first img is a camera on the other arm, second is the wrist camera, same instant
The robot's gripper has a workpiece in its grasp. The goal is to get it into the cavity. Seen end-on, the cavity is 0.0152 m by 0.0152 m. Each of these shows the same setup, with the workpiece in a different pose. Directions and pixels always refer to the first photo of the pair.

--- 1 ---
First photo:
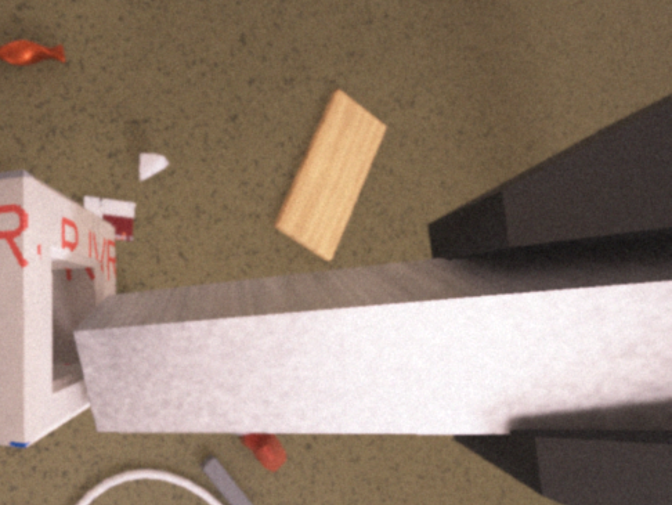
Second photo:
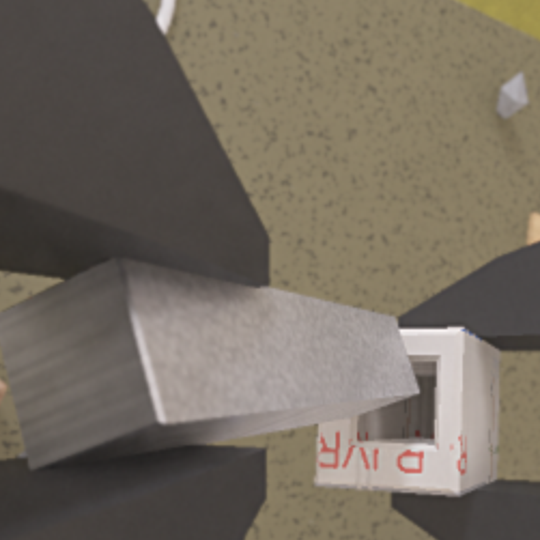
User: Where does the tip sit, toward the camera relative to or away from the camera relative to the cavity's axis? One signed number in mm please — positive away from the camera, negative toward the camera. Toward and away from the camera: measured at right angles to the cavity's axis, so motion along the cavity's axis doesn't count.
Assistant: 4.5
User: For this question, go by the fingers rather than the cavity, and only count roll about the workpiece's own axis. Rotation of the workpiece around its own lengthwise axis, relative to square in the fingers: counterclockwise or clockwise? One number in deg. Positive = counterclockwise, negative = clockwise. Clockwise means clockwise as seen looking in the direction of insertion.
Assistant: 19
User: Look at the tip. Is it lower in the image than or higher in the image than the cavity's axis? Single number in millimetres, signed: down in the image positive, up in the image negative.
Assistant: 5.7
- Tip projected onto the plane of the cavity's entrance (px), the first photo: (92, 357)

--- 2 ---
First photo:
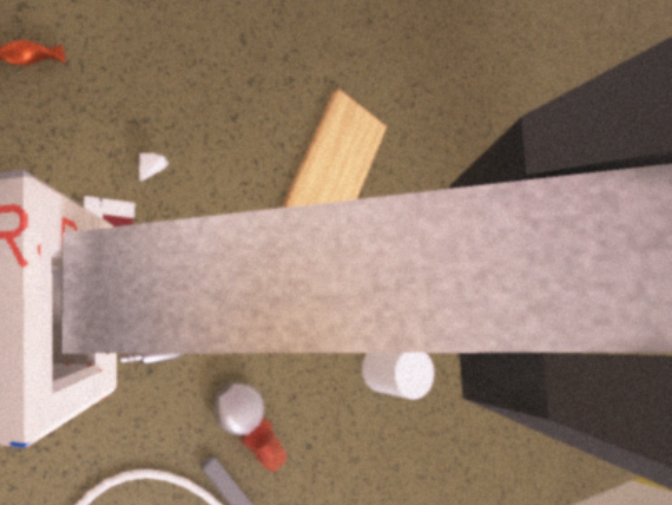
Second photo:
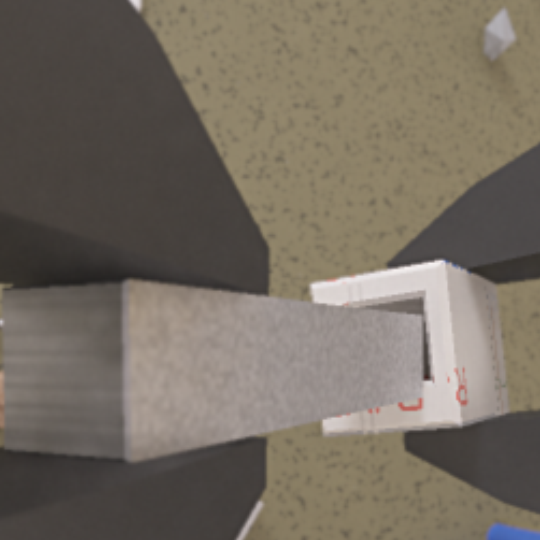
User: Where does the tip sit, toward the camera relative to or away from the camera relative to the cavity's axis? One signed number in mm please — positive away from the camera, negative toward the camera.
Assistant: 0.1
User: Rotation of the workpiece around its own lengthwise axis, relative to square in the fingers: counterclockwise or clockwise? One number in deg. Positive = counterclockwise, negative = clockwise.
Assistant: 0
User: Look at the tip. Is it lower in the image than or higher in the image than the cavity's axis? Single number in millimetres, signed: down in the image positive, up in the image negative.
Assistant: -2.4
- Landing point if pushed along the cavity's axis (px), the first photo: (82, 299)
